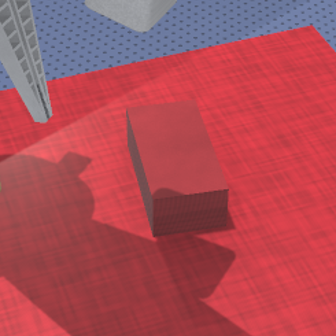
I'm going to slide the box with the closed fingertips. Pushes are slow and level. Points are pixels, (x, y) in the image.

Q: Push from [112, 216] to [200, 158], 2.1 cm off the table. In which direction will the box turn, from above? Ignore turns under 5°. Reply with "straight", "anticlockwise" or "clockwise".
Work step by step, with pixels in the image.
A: In the image, it goes mostly right.
The center of mass is at [174, 165]. Projected to the push's height, it's at [174, 158].
The push's line passes below the center of mass.
Pushing right, below the center of mass, turns it counterclockwise.
Answer: anticlockwise
